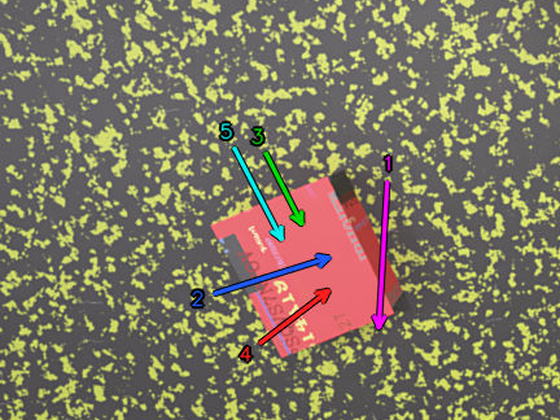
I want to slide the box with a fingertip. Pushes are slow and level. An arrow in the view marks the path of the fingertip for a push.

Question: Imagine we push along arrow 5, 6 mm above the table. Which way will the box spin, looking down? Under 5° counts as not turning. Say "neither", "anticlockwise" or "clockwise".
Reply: anticlockwise
